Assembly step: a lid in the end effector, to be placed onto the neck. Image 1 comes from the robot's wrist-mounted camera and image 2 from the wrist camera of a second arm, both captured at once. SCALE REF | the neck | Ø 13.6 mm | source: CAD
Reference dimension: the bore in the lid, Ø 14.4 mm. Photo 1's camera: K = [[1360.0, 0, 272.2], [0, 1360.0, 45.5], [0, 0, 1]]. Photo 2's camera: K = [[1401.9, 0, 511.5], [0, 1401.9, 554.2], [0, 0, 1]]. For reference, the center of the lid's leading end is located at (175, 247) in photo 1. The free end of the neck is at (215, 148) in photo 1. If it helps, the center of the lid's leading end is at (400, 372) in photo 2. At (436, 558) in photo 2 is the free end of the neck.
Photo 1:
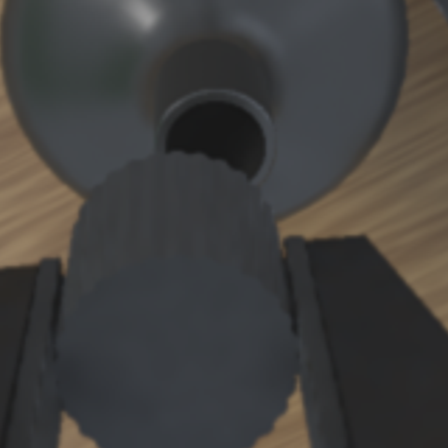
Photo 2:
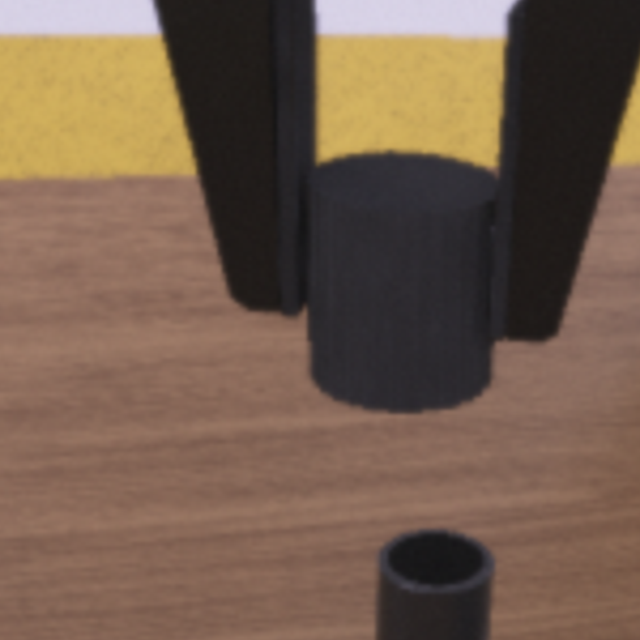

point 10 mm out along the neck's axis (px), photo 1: (219, 185)
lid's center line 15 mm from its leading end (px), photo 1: (177, 329)
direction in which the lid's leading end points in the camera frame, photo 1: [-0.08, -0.31, 0.95]
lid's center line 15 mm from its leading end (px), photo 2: (403, 237)
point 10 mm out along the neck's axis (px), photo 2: (439, 483)
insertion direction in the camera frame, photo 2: [-0.06, 0.84, 0.54]
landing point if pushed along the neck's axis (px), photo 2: (396, 554)
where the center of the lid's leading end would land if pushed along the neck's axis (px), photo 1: (173, 153)

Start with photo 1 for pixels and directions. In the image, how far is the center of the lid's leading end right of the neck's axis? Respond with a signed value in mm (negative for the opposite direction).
-5

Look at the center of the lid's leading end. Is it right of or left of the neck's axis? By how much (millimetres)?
5 mm left
